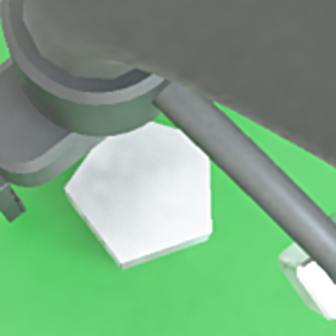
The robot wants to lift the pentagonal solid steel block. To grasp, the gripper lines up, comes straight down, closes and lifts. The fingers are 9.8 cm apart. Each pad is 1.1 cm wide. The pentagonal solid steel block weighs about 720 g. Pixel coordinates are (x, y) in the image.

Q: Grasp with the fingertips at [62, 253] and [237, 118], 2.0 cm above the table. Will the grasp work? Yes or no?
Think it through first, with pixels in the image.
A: Way in: clear.
The fingers overlap it by 1.2 cm from their tips.
Width at the pads: 6.2 cm
Once gripped, the pads press on it head-on.
Weight: about 720 g
Center of mass: [144, 191], 0.5 cm horizontally from the middle of where it's gripped
The pads can hold that.
Answer: Yes
